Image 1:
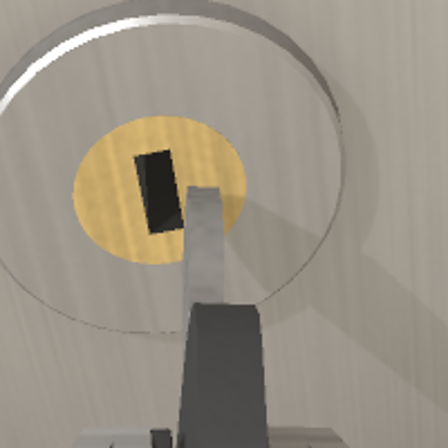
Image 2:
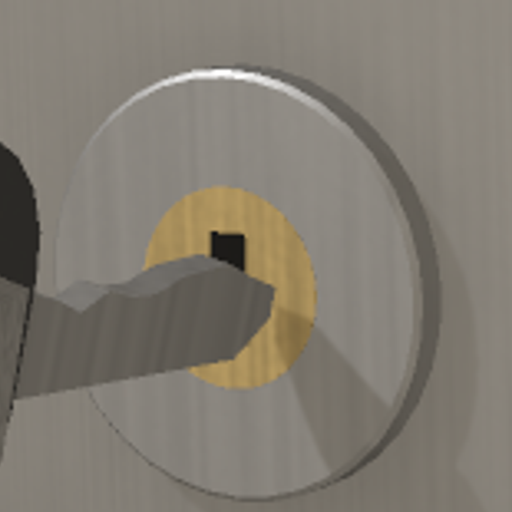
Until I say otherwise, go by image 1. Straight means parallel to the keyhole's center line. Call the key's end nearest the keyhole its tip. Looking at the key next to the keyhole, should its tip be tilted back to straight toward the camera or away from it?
Its tip should be tilted back toward the camera.
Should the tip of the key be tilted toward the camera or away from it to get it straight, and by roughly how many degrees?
Toward the camera, 4°
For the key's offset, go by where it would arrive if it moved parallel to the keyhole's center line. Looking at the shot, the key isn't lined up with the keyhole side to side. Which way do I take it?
Left
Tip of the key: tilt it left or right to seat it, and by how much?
Left by 3°
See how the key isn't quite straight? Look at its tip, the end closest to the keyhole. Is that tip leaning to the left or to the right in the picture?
Right
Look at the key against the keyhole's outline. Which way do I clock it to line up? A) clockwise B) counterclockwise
B
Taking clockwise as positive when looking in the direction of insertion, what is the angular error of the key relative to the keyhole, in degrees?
13°
